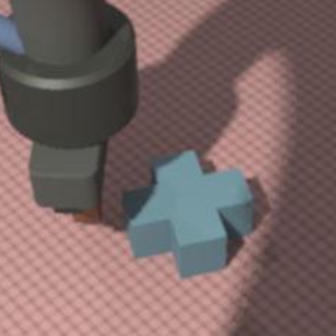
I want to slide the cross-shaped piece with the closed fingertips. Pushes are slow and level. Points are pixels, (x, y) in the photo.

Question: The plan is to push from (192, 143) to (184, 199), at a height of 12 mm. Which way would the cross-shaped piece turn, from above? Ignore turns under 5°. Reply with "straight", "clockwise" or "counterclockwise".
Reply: straight
